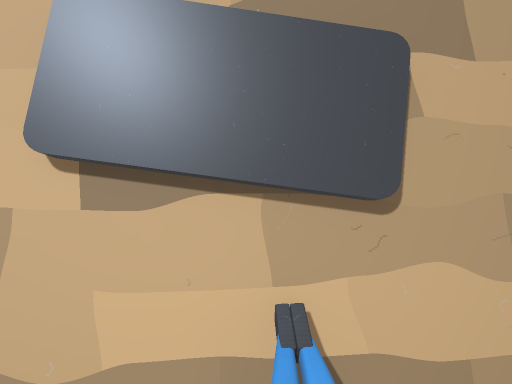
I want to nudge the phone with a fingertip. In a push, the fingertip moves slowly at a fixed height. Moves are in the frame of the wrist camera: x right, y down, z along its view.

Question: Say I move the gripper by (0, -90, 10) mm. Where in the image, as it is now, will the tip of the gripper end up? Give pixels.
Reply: (285, 97)

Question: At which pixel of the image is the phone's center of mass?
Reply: (225, 94)

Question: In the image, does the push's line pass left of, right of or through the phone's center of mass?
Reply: Right of it

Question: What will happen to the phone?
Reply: It slides, and turns counterclockwise by about 25° (seen from above).
